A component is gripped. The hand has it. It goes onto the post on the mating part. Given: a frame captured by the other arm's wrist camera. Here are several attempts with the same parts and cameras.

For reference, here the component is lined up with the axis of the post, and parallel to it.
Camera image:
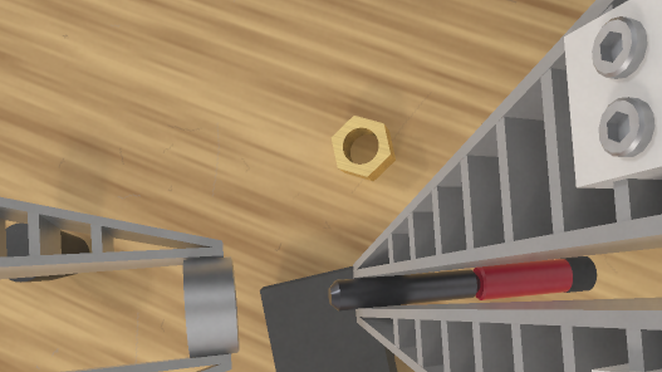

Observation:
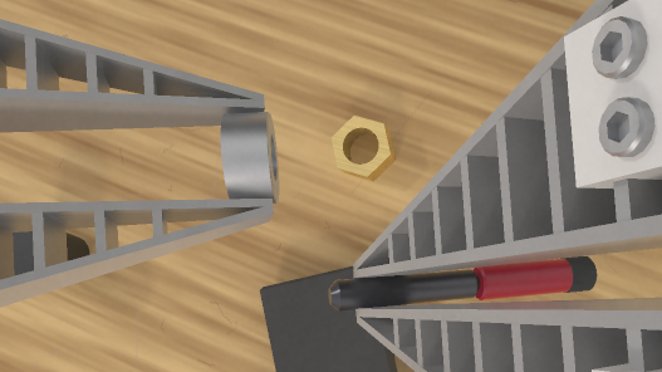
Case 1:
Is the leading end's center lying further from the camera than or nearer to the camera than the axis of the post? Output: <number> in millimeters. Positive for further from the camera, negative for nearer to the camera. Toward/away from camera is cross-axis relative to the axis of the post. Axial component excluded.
7
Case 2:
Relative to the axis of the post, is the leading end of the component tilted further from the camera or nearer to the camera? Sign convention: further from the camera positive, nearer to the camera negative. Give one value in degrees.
-11
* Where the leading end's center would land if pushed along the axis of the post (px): (316, 157)
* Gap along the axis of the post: 10 mm
